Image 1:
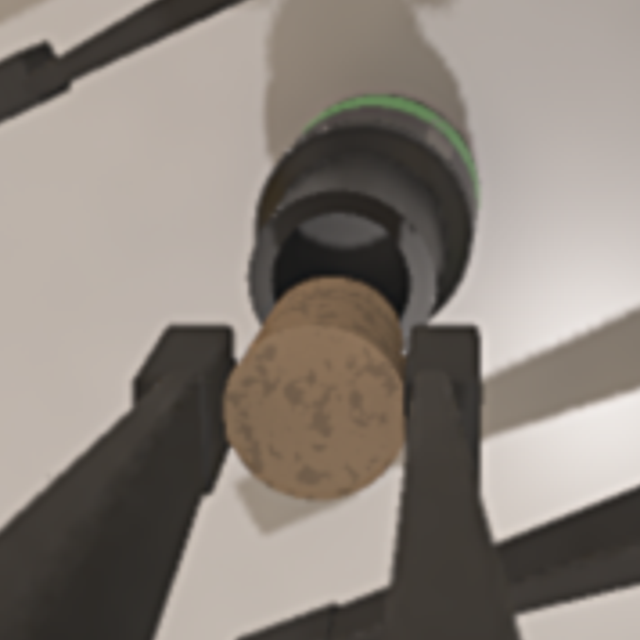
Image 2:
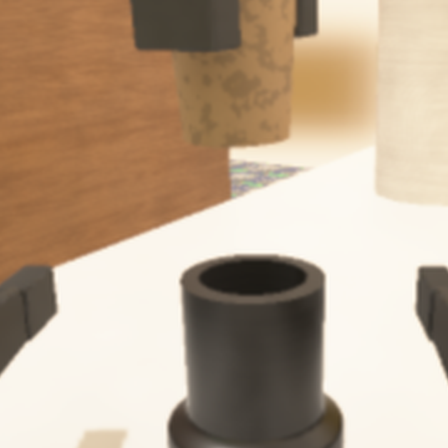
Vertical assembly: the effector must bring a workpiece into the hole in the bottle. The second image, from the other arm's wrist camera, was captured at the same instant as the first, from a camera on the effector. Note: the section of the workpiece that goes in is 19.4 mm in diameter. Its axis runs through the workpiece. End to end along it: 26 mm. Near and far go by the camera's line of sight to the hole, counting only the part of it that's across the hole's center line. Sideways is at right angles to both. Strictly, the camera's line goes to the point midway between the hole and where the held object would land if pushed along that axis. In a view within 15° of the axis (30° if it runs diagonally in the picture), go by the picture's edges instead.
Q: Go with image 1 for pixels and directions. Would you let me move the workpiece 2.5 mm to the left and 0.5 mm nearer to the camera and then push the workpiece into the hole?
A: Not yet. Swing the workpiece's rear end 2° to the left, pivoting on its leading end. Then make that move, and push it straight in.
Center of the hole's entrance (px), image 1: (340, 283)
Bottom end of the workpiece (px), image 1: (334, 346)
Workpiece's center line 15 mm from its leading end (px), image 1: (324, 384)
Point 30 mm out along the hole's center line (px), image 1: (312, 346)
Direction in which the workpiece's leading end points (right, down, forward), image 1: [0.00, -0.32, 0.95]
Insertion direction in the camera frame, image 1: [0.04, -0.32, 0.95]
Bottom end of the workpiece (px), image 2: (237, 136)
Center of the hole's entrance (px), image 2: (253, 276)
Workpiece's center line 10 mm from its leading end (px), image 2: (234, 74)
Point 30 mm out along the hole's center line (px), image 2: (250, 107)
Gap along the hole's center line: 25.3 mm
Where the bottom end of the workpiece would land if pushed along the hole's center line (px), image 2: (240, 278)
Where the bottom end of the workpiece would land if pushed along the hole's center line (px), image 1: (355, 294)
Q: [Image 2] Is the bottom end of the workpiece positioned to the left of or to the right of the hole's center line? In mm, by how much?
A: 2.3 mm left
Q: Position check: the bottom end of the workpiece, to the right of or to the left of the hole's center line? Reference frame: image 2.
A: Left
